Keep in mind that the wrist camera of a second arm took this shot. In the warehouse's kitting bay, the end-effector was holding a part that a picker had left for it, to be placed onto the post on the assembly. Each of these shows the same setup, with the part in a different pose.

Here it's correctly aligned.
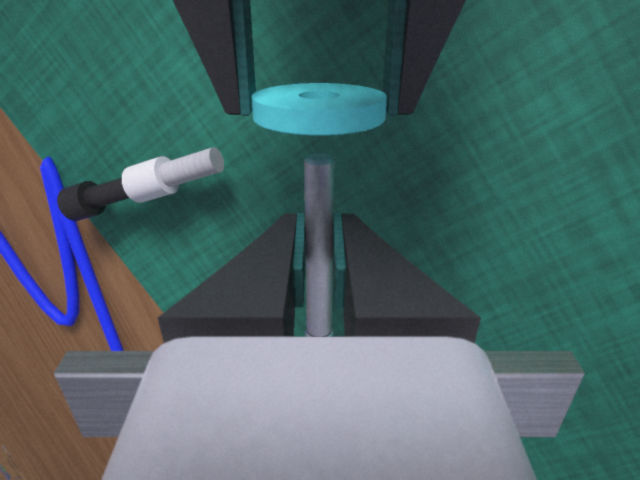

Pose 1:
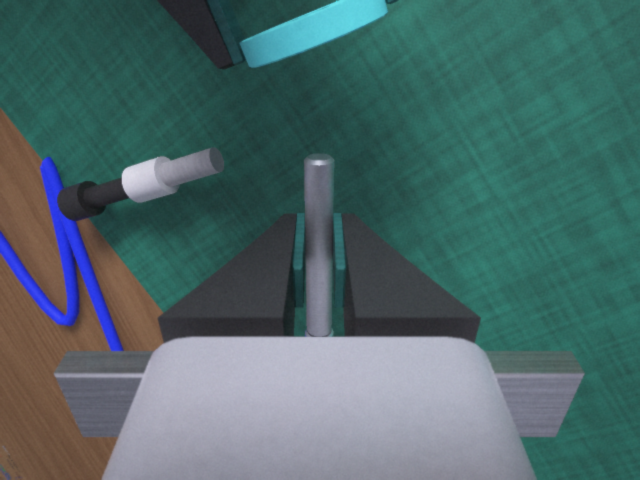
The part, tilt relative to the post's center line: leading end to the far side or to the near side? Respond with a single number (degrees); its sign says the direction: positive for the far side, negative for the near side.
-1

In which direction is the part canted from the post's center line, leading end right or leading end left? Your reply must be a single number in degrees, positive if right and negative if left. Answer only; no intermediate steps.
20

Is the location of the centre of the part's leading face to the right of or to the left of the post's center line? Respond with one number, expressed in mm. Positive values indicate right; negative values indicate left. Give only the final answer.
0

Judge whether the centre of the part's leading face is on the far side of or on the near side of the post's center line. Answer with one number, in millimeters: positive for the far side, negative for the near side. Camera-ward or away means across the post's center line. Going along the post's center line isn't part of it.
-4
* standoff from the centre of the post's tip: 28 mm

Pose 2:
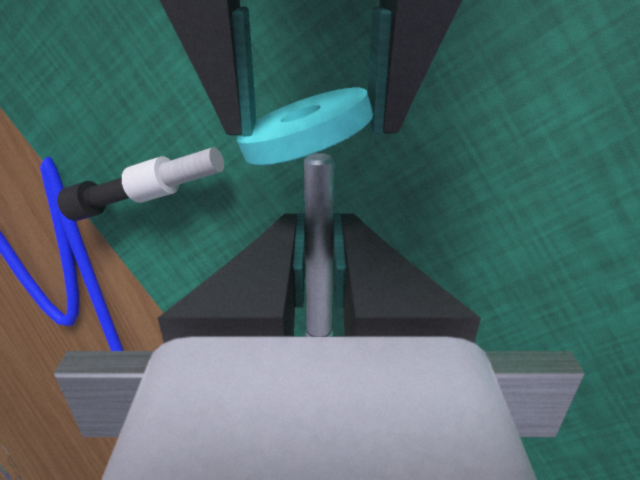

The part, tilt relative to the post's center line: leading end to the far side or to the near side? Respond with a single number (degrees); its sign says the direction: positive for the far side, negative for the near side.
0

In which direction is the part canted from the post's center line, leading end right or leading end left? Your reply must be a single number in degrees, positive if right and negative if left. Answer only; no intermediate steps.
19

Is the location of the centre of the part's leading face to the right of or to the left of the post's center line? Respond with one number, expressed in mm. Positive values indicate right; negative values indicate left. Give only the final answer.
-3

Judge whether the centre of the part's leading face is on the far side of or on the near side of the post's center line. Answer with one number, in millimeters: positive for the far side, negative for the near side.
-5
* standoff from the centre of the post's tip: 7 mm

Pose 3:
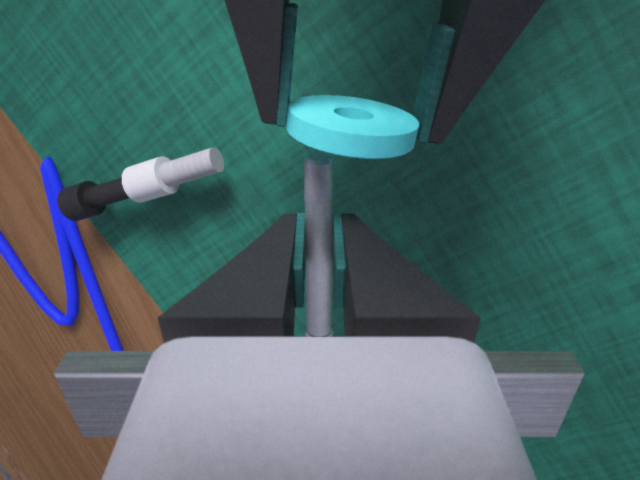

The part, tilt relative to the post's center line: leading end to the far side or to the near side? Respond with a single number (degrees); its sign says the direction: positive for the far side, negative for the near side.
3

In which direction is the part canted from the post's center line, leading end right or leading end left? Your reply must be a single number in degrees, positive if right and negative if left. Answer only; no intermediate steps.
-7

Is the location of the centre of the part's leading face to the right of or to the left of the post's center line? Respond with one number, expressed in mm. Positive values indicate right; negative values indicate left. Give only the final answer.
8

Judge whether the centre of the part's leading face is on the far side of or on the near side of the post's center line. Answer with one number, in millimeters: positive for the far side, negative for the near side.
1
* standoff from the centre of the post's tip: 6 mm

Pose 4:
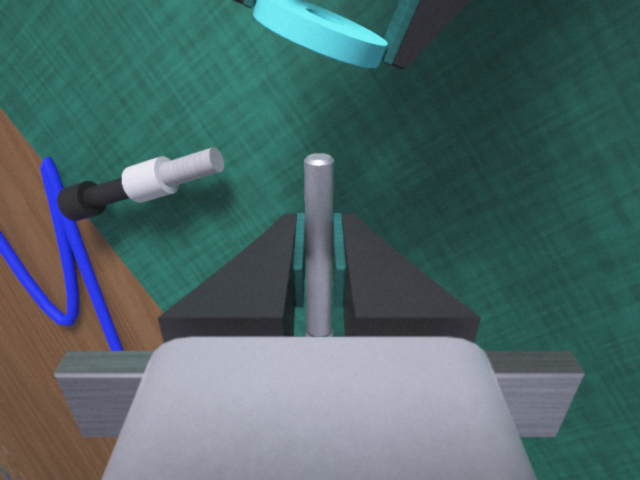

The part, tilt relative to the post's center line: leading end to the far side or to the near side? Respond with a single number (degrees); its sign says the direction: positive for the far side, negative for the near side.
4

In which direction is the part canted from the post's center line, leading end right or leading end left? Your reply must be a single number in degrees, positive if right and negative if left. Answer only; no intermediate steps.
-21

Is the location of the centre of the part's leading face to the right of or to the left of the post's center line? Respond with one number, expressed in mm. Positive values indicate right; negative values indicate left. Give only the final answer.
-1

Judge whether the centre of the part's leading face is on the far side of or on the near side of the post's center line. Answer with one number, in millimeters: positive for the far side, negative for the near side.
7
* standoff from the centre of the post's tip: 27 mm

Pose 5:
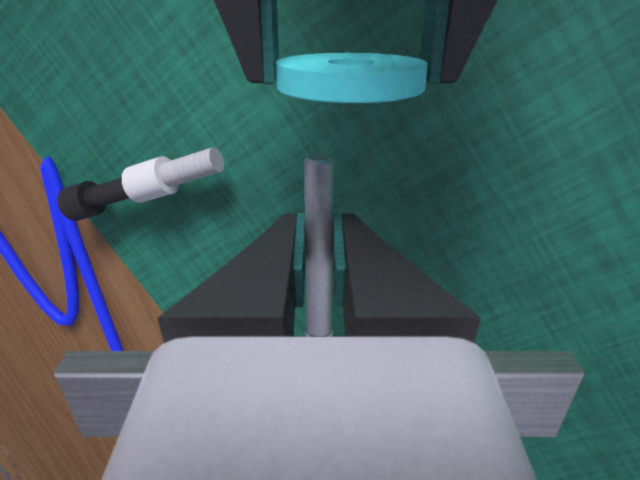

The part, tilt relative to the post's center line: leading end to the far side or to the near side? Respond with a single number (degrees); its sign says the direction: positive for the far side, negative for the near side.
0

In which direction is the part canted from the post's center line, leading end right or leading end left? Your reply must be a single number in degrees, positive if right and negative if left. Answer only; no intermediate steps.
0

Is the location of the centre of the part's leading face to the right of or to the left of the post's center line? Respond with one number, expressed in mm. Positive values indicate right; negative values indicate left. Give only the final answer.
7

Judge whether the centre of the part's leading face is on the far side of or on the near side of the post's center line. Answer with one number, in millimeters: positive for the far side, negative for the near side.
-8
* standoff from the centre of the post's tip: 19 mm

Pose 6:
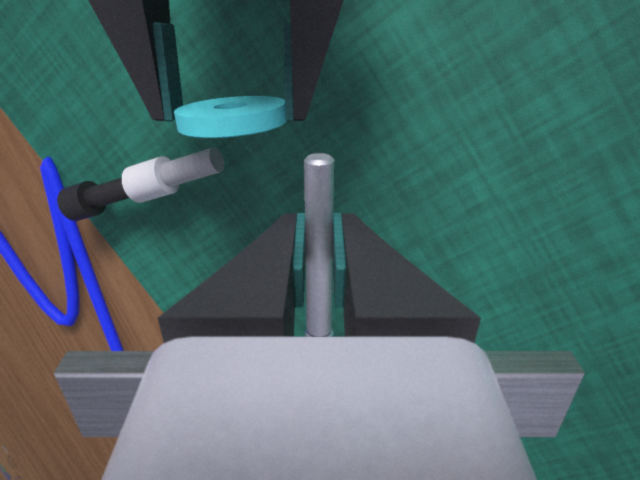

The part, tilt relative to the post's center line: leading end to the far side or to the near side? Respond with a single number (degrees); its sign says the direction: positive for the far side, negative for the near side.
-2

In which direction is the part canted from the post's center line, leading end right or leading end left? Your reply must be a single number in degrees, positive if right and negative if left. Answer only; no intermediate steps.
3

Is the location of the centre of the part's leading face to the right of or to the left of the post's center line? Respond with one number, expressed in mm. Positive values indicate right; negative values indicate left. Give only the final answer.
-23

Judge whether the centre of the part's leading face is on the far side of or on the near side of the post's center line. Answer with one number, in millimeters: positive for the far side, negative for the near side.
26
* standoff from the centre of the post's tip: 2 mm

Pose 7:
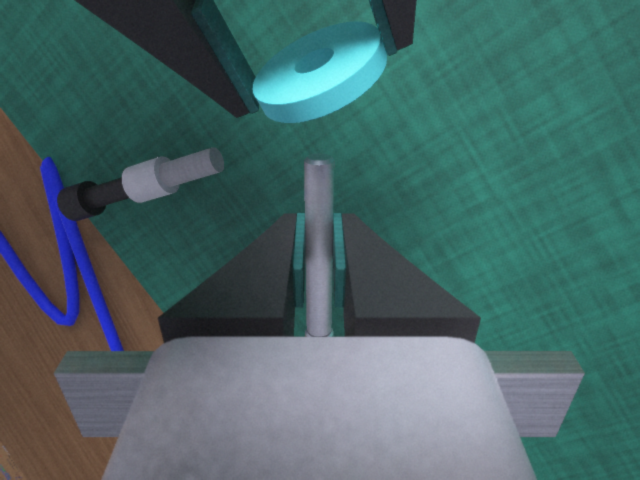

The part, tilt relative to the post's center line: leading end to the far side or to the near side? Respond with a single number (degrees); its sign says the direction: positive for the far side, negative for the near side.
19

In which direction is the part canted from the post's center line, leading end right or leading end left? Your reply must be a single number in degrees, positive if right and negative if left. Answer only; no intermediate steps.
23

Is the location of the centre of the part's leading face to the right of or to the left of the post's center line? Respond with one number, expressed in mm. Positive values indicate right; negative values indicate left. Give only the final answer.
1

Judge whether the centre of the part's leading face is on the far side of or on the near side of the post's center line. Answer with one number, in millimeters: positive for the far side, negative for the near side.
2
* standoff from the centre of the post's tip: 19 mm
